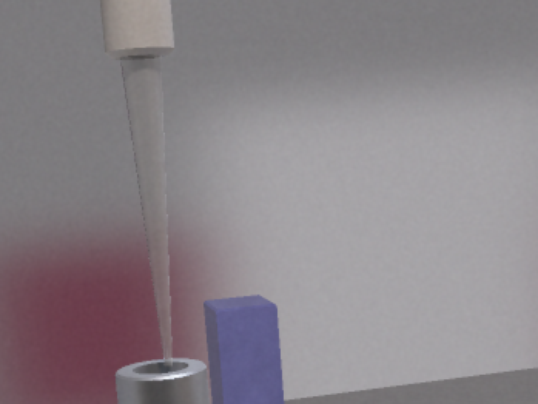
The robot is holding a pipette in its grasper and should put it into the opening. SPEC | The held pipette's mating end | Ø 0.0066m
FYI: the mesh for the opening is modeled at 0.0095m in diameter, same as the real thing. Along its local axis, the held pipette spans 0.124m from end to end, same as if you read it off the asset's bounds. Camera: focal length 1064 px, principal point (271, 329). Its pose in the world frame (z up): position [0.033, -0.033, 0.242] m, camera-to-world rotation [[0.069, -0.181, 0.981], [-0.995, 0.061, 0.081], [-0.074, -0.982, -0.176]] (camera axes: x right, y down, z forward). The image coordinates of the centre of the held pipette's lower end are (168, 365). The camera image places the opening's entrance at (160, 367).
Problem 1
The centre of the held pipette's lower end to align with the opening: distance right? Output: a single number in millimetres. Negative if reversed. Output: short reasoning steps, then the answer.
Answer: Leading end at (168, 365), opening at (160, 367)
Gap along the axis ≈ 0.2 mm
Pushed straight in, it lands at (168, 366)
Its miss has a component of 8.0 px right
Scale that way ≈ 5.95 px/mm
Offset = 8.0 / 5.95 = 1.3 mm
Answer: -1.3
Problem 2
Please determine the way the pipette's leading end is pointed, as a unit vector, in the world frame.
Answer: [0.01, 0.00, -1.00]
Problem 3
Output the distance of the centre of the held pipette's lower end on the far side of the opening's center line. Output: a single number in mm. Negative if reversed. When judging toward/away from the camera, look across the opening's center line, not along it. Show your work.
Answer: Leading end at (168, 365), opening at (160, 367)
Gap along the axis ≈ 0.2 mm
Pushed straight in, it lands at (168, 366)
Its miss has a component of 0.5 px away from the camera
Scale that way ≈ 1.19 px/mm
Offset = 0.5 / 1.19 = 0.4 mm
Answer: 0.4
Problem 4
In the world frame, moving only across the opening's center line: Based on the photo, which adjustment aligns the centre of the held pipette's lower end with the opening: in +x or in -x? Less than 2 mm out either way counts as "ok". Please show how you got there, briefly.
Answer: Move right ≈ -1.4 mm, along [0.19, -0.98, 0.00]
Move away from the camera ≈ -0.4 mm, along [0.98, 0.19, 0.00]
x: -1.4 × 0.19 + -0.4 × 0.98 = -0.7 mm
Answer: ok
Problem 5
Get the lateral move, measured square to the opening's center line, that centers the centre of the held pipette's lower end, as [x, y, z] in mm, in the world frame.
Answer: [-0.6, 1.3, 0.0]
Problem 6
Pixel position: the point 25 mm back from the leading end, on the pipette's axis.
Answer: (155, 217)
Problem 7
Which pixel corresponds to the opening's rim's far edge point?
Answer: (160, 362)
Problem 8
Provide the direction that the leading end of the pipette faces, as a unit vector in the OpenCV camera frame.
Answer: [0.07, 0.98, 0.18]
